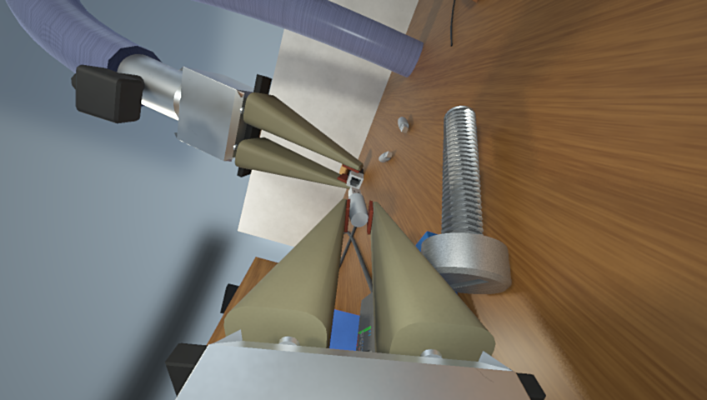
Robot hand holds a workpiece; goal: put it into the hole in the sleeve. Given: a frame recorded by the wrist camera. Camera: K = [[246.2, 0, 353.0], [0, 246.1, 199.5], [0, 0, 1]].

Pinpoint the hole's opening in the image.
(354, 182)
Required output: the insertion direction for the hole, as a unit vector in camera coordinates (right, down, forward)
[0.03, -0.40, 0.92]
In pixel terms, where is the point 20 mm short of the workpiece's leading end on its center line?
(356, 206)
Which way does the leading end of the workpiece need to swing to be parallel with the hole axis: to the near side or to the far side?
Far side
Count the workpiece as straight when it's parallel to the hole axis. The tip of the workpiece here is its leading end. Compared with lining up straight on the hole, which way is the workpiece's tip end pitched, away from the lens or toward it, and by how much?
Toward the lens, 9°
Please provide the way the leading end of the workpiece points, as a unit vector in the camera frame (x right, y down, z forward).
[-0.11, -0.55, 0.83]
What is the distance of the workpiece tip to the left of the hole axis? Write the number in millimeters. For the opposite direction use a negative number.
0.4
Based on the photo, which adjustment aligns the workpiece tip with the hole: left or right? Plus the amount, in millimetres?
0.4 mm right
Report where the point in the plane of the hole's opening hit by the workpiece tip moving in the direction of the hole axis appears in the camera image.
(354, 183)
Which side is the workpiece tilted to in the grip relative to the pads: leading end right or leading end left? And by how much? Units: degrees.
9 degrees left
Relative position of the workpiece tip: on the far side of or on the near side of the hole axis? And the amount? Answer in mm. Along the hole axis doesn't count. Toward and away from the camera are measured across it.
1.3 mm to the far side
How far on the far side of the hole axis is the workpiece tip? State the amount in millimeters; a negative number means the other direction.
1.3
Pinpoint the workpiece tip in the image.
(353, 191)
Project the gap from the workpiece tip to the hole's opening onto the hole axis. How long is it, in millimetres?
Hard to tell at this size: about 4 to 26 mm. A closer look would help.
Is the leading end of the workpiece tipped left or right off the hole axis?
Left
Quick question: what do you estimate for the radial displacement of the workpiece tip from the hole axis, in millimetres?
1.3
